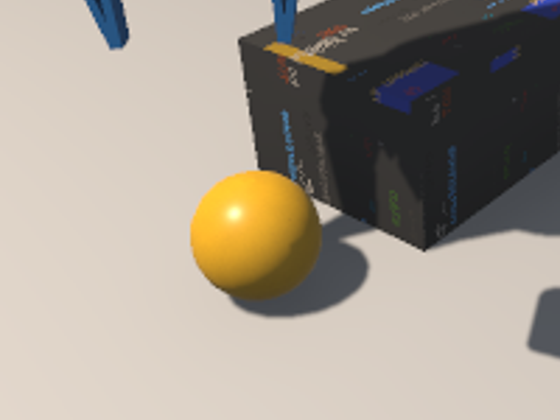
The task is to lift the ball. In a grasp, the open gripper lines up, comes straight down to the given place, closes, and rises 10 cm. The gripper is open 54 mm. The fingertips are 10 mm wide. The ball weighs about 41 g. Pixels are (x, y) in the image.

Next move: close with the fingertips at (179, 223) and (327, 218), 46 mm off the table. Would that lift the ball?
No
